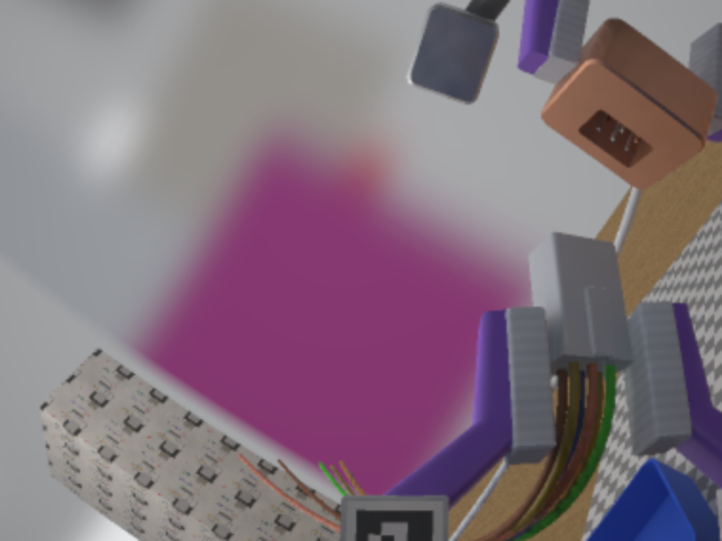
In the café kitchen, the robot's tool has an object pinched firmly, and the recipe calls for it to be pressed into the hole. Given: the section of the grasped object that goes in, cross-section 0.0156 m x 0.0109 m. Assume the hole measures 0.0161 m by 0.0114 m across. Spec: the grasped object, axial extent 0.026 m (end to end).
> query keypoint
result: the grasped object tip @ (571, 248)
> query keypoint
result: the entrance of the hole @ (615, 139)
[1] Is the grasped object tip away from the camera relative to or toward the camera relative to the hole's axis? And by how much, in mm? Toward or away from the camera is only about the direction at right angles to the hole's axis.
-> 1 mm toward

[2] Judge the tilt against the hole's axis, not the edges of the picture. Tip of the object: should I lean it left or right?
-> Right.

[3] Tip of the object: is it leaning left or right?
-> Left.

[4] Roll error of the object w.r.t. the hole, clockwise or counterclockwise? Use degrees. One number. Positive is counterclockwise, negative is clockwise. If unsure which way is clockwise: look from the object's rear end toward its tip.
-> -0.7

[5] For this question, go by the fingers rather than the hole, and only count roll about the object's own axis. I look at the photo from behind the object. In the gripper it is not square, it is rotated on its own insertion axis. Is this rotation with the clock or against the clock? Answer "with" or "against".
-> with
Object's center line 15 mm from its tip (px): (580, 316)
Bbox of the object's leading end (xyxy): [526, 230, 616, 265]
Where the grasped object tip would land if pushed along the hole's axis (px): (619, 139)
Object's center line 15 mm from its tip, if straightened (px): (543, 308)
